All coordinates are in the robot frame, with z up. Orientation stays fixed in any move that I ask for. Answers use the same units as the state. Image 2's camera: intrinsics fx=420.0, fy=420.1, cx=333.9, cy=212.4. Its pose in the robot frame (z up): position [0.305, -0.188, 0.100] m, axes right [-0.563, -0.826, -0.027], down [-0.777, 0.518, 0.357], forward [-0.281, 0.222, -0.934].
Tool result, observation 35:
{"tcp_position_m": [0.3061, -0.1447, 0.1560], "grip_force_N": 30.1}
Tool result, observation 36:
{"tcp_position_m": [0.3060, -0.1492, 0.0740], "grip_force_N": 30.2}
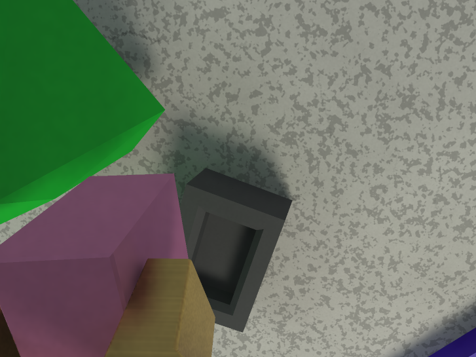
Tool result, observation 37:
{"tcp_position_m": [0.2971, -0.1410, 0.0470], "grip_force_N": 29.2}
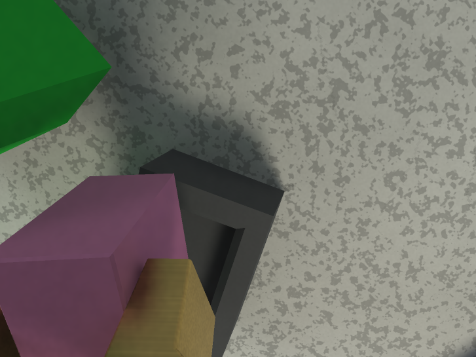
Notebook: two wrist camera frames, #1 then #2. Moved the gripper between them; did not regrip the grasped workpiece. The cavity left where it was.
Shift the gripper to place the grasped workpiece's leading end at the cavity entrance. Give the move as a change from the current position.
[-0.0116, 0.0064, -0.0114]
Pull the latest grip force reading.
29.2 N
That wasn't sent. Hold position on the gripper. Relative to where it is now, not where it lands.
[0.0000, 0.0000, 0.0000]
